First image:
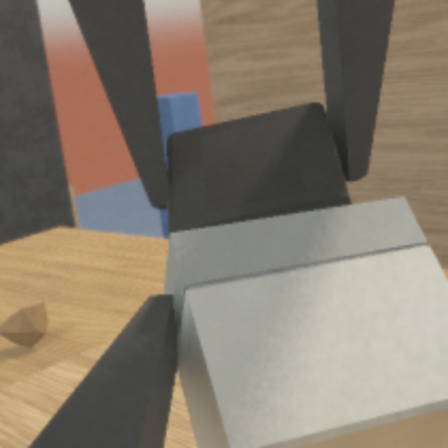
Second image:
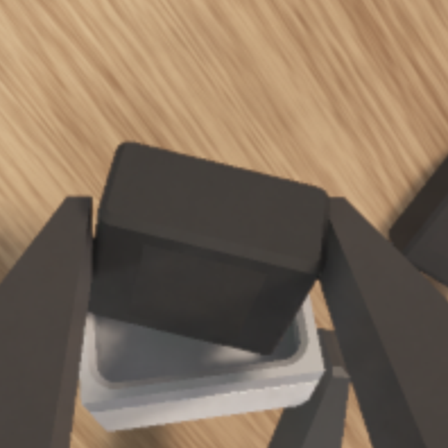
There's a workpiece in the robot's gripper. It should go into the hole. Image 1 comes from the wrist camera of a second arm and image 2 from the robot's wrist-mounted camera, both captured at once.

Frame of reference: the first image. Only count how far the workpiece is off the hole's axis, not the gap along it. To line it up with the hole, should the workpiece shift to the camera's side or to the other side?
the camera's side
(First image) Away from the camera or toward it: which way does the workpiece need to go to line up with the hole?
toward
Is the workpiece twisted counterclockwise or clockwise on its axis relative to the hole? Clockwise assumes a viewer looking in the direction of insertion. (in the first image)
Clockwise
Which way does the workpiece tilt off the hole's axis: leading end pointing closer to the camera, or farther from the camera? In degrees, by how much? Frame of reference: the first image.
Closer, 14 degrees
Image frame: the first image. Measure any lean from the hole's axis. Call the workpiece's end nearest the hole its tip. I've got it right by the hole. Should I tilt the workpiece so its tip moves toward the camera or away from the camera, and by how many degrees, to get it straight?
Tip away from the camera, 14°
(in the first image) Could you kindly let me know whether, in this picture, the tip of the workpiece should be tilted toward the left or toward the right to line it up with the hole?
The tip should be tilted toward the right.
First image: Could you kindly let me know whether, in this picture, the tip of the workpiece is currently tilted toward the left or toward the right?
The tip is tilted toward the left.
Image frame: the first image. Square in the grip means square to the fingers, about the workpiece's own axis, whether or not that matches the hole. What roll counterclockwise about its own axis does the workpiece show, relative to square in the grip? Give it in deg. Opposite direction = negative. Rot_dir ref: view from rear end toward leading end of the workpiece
-11
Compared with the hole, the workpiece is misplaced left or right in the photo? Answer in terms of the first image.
Left
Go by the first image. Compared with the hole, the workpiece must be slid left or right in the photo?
Right
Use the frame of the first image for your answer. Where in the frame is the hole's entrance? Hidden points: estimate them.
(280, 253)
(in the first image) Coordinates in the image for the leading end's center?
(266, 246)
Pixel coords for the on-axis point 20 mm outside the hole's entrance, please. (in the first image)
(254, 183)
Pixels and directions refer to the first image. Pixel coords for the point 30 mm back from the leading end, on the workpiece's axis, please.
(253, 161)
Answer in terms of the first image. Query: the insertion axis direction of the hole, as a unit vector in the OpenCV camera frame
[0.30, 0.77, -0.57]
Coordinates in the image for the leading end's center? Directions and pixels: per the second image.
(185, 297)
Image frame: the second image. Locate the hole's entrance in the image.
(194, 318)
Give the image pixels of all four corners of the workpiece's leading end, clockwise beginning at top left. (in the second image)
(108, 245), (275, 285), (268, 353), (89, 309)
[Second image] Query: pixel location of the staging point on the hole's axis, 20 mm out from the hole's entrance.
(191, 292)
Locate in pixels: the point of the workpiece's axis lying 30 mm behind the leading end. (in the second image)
(211, 222)
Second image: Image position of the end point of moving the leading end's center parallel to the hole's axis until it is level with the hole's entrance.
(186, 303)
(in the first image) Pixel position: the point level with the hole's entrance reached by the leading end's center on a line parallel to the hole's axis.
(272, 263)
